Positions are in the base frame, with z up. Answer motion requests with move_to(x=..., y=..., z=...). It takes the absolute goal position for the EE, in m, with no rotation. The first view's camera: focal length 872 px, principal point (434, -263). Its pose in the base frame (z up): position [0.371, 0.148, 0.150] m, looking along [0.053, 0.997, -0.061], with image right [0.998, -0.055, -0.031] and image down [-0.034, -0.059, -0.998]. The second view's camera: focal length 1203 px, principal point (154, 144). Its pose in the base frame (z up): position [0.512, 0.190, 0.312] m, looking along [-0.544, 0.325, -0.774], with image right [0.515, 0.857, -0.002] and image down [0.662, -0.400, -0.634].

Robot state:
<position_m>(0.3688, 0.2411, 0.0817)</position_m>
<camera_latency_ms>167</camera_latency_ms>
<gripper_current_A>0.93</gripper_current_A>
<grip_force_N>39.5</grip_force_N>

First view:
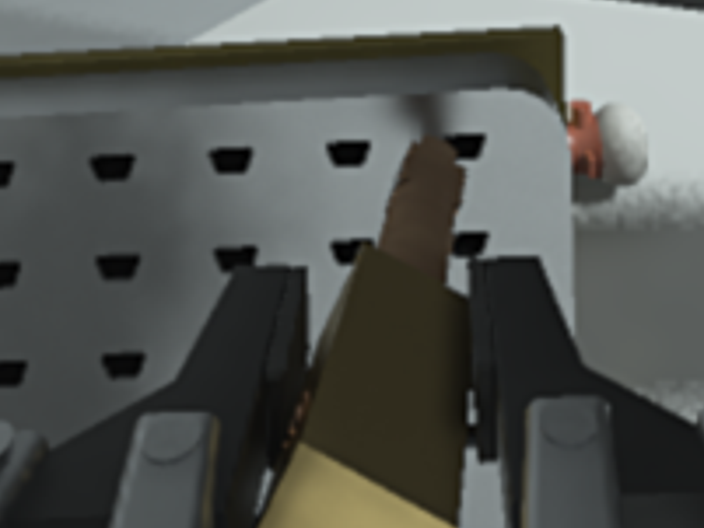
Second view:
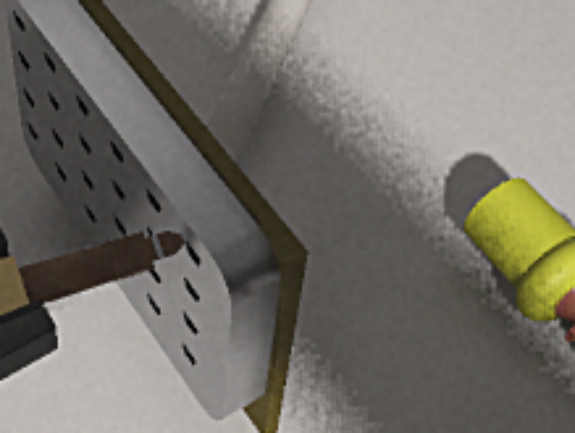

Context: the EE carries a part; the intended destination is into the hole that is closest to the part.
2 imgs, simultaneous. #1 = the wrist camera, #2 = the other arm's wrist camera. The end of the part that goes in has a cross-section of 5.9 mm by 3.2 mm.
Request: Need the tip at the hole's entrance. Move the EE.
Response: move_to(x=0.3729, y=0.2414, z=0.0805)

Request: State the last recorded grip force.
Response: 39.5 N
